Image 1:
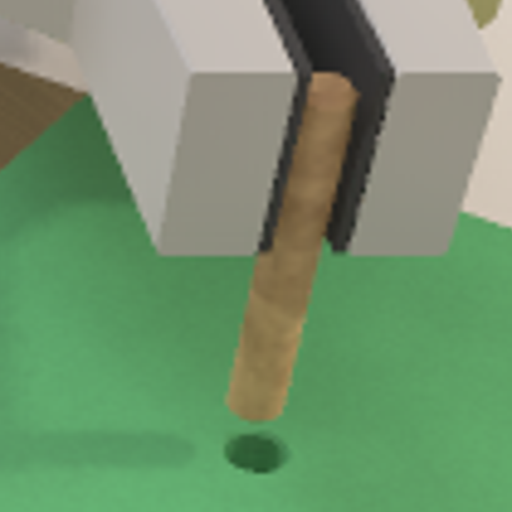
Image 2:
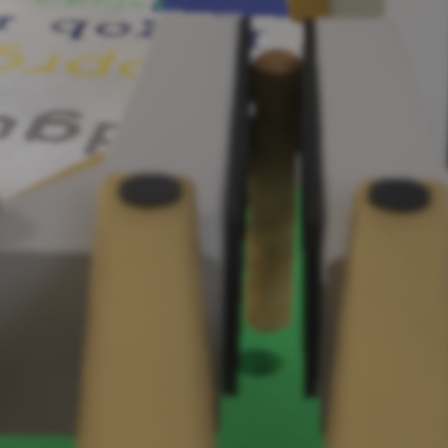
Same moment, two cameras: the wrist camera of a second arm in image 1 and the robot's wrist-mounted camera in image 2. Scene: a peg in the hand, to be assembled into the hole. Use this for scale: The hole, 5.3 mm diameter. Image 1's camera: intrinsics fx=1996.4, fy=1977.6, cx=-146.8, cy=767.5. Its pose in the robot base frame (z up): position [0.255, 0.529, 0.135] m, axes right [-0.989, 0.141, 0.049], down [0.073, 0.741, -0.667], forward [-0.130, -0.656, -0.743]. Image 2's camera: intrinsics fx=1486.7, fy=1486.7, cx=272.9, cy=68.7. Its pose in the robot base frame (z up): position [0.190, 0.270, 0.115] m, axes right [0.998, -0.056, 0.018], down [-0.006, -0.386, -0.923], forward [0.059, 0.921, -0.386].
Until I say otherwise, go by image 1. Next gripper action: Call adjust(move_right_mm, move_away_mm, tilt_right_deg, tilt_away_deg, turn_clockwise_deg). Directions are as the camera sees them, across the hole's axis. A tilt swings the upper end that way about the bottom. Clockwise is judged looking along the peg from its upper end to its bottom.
adjust(0.9, 0.4, 1, 0, 0)

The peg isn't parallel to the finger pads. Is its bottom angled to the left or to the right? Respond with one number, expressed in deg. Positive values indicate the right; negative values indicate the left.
0.9
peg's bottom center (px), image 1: (253,410)
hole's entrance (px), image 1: (255,450)
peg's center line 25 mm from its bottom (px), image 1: (313,144)
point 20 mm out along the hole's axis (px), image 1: (305,251)
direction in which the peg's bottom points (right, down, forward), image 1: [-0.03, 0.67, 0.74]
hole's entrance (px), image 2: (257,359)
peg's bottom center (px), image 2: (268,324)
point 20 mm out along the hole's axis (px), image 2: (260,188)
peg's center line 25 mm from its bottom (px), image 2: (276,102)
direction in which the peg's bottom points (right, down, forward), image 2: [-0.03, 0.92, 0.39]
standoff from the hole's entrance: 4.3 mm
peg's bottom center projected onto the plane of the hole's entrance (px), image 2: (267,359)
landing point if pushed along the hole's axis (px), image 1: (243,450)
